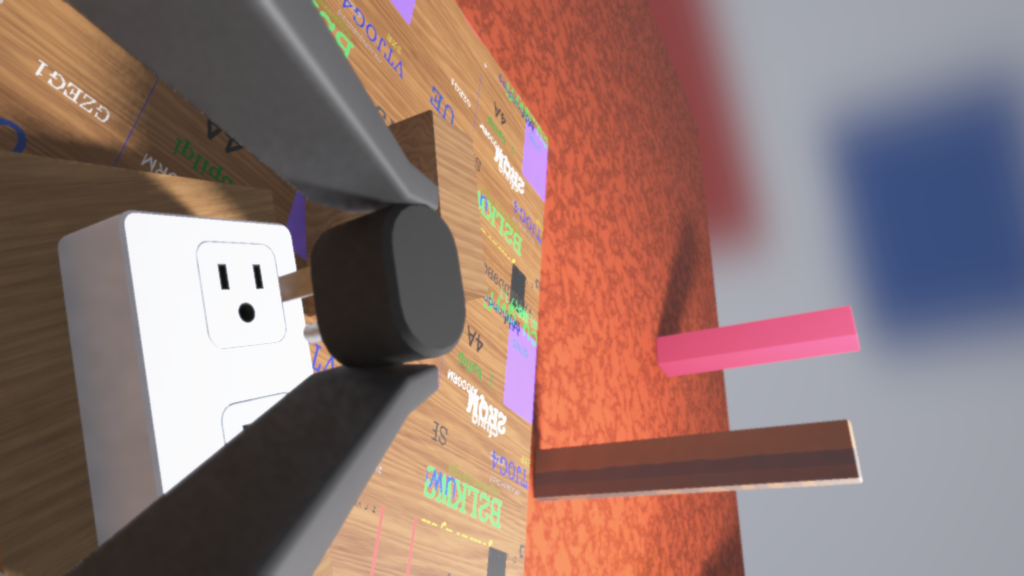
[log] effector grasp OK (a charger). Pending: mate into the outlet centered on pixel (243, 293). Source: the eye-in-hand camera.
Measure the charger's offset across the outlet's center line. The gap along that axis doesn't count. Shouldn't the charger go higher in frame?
Yes
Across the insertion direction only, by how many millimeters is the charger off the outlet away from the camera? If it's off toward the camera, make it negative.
-20.7 mm
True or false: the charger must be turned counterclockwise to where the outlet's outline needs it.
True
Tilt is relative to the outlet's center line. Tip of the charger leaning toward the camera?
No
